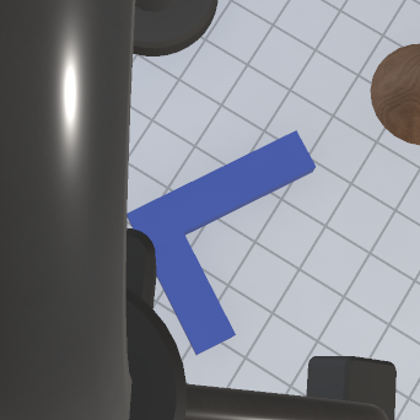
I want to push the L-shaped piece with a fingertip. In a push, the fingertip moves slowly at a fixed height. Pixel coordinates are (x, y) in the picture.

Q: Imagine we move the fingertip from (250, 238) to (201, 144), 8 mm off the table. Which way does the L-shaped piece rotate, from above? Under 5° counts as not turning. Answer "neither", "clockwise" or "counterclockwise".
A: counterclockwise
